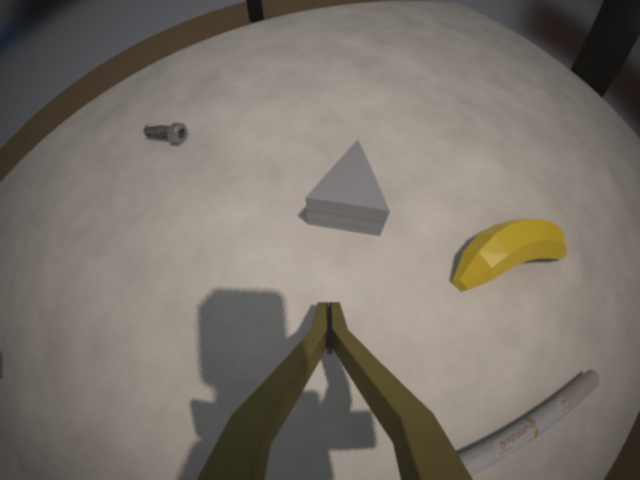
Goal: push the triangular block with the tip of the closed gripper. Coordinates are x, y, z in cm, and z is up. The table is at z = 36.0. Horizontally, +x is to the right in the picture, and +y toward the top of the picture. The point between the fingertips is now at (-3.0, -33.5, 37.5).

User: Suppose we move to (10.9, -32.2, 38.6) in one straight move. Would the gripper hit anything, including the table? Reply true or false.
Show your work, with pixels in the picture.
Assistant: Path of the gripper's tip: (328, 310) to (549, 270)
Height above the table: 1.5 cm to 2.6 cm
Nothing is in the way.
Answer: false

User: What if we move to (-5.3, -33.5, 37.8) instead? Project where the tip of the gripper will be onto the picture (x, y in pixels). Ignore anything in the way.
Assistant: (281, 309)
